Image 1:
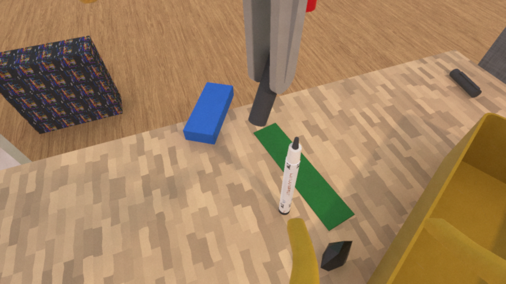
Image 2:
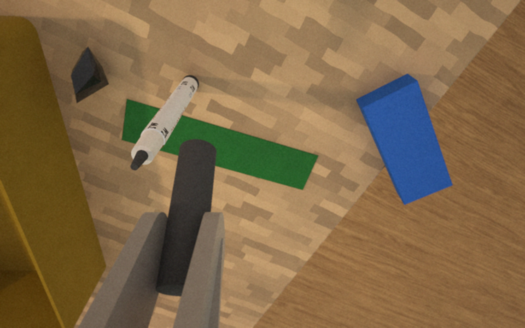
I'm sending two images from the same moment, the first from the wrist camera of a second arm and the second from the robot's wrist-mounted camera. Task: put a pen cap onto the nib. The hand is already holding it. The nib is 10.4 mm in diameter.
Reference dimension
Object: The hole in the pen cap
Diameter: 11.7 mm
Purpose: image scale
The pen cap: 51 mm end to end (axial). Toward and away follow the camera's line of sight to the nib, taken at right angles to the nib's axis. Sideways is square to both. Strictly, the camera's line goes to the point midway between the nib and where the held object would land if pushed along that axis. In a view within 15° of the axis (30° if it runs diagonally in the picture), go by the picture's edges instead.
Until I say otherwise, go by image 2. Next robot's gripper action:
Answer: Tilt the pen cap's tail end 14° to the left and 23° toward the viewer, pivoting on its leading end. Move the pen cap 18.1 mm to the left and 24.3 mm away from the viewer. Then guide it straight on.
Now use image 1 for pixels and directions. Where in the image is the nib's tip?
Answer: (296, 138)
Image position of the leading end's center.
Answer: (257, 121)
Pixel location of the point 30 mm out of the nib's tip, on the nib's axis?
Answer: (302, 108)
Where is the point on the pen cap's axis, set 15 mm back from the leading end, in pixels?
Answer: (263, 103)
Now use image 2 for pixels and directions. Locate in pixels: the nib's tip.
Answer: (134, 167)
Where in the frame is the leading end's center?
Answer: (198, 149)
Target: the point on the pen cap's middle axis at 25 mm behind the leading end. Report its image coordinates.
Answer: (190, 210)
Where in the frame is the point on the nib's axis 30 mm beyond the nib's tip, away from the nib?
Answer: (103, 212)
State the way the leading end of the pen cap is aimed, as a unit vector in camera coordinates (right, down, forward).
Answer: [0.00, -0.83, 0.55]
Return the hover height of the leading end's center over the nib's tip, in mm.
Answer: 6.4 mm
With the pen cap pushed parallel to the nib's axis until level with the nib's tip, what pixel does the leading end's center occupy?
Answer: (201, 142)
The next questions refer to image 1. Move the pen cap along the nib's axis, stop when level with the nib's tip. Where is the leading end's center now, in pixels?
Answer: (257, 127)
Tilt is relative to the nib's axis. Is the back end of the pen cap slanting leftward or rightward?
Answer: It slants rightward.
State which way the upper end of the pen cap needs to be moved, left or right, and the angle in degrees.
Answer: Left, 15 degrees
